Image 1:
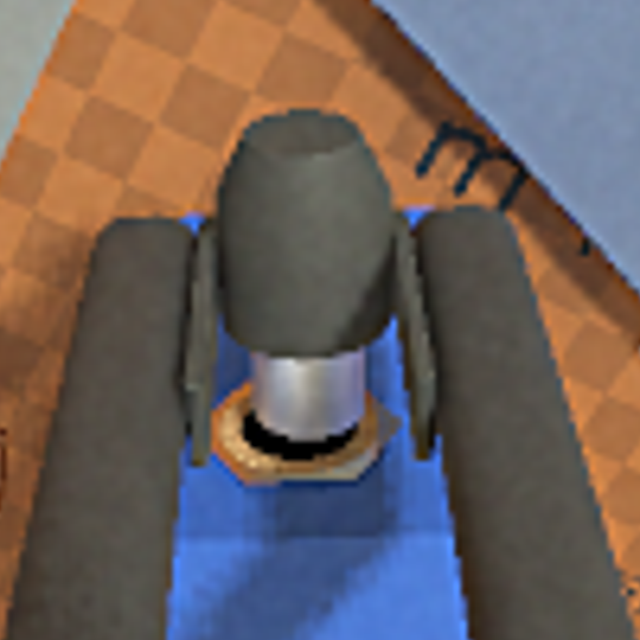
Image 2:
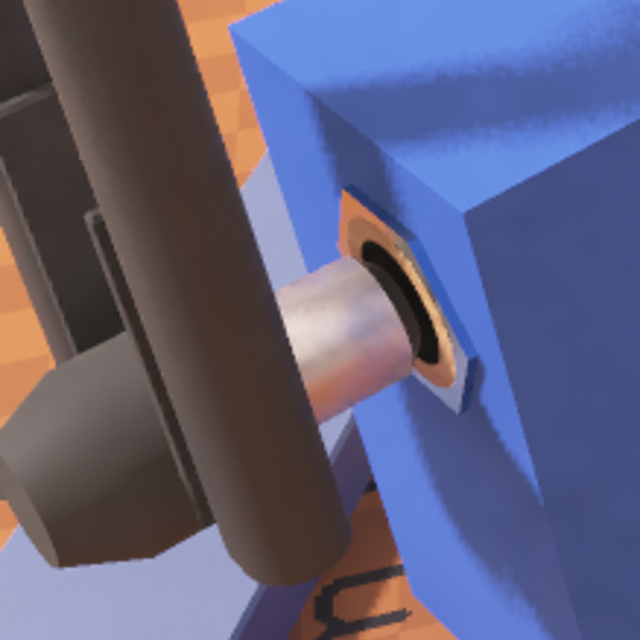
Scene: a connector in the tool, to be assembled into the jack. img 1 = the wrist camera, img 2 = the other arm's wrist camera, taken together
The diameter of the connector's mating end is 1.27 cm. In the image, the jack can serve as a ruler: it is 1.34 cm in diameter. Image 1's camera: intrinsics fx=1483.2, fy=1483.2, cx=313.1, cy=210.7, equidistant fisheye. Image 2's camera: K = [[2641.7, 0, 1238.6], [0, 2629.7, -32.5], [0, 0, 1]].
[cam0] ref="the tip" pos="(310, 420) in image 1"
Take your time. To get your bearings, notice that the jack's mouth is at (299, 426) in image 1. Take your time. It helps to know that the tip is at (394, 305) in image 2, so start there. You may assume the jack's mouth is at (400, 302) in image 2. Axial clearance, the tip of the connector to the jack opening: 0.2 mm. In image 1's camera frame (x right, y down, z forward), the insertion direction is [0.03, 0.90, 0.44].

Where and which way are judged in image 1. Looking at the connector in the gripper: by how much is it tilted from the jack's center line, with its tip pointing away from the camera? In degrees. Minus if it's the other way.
0
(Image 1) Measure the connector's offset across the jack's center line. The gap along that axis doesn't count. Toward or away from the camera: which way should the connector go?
Toward the camera
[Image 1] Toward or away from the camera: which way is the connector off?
Away from the camera
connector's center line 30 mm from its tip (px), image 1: (302, 182)
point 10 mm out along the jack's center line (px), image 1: (296, 352)
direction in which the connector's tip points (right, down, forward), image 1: [0.03, 0.90, 0.44]
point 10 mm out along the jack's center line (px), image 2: (302, 356)
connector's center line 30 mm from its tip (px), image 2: (86, 472)
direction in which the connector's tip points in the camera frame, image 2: [0.72, -0.41, 0.56]
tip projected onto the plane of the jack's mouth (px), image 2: (396, 304)
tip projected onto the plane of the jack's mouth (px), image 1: (310, 421)
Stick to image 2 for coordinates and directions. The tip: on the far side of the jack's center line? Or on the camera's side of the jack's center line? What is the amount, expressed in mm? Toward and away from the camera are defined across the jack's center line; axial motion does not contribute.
far side, 1.6 mm
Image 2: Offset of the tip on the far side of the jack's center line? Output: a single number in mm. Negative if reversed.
1.6
